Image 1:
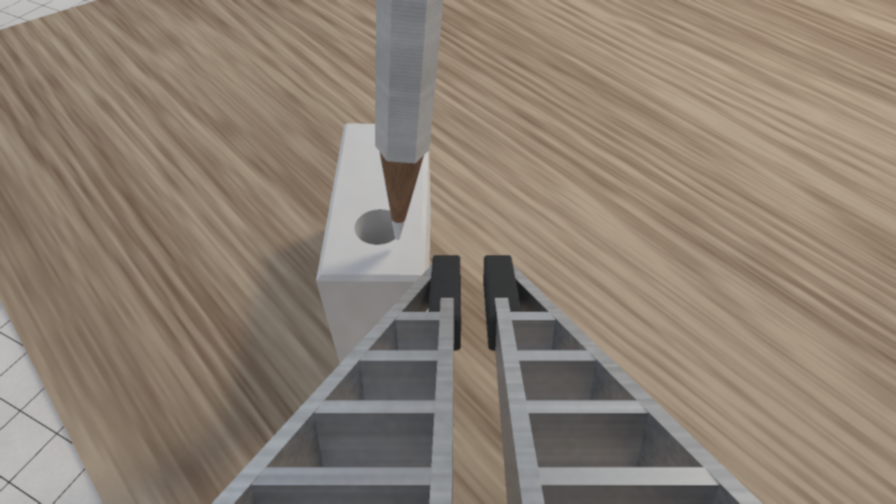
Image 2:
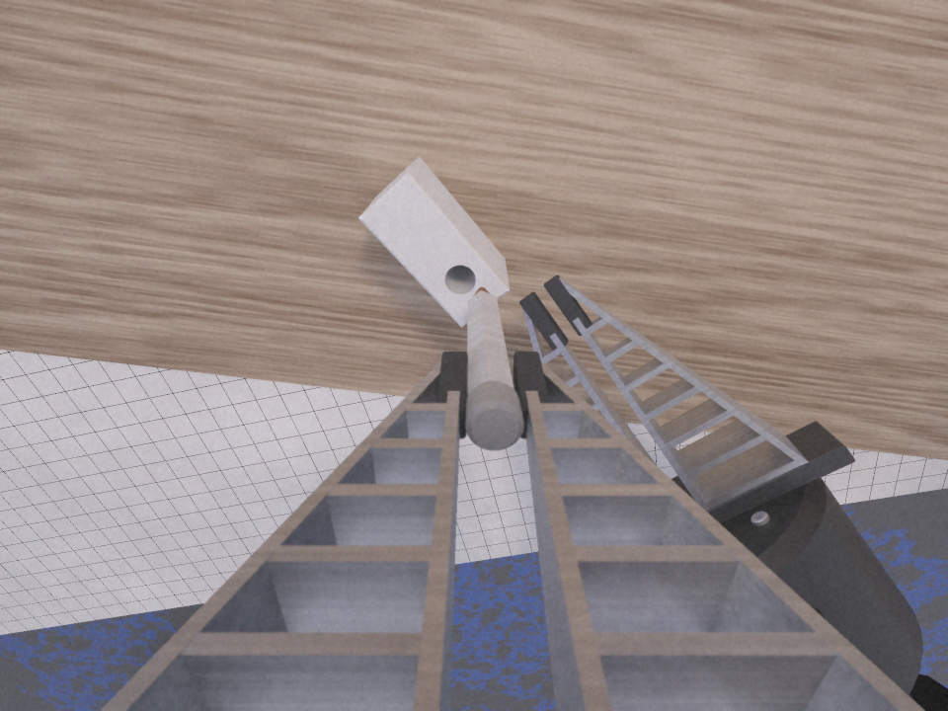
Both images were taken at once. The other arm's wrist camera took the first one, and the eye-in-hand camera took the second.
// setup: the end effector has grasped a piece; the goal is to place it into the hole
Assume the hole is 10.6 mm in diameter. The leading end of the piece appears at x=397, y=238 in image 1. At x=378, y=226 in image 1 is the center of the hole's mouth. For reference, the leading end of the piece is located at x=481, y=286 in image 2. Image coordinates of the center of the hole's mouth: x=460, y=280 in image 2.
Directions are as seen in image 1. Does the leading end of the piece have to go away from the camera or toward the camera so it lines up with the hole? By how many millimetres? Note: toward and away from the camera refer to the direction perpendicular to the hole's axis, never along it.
Away, 6.3 mm
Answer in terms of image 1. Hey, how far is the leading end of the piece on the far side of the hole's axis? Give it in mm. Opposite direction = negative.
-6.3
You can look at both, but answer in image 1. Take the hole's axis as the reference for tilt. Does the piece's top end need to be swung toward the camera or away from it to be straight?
The top end needs to be swung toward the camera.
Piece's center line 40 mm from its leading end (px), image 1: x=406, y=59
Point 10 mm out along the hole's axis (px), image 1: x=374, y=194
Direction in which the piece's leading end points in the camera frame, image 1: [-0.11, 0.69, 0.72]
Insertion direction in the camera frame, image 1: [-0.03, 0.63, 0.78]
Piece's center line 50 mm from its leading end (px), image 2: x=486, y=337
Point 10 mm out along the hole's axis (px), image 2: x=459, y=290
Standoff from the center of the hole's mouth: 2.7 mm
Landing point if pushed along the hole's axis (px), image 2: x=481, y=284
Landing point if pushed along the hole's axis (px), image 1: x=398, y=246
